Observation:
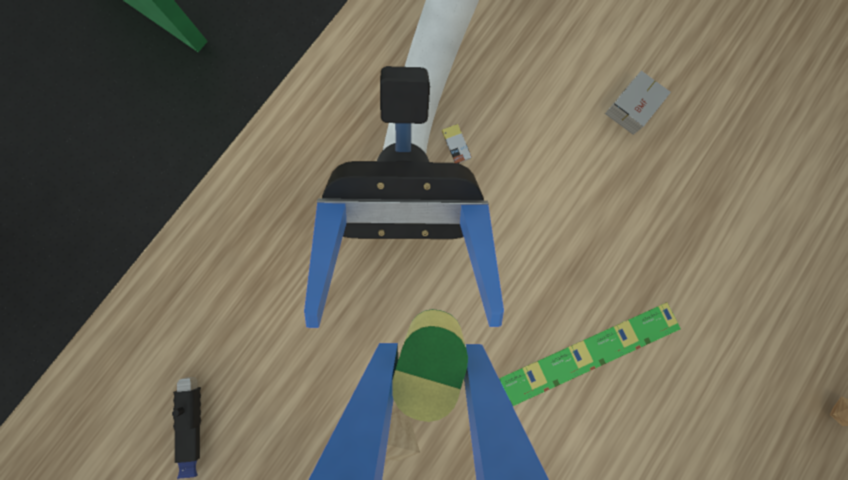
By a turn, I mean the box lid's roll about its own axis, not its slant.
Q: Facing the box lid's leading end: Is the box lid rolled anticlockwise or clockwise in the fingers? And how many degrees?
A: Anticlockwise, 15°
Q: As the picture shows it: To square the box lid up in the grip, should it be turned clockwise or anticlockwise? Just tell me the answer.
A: Anticlockwise
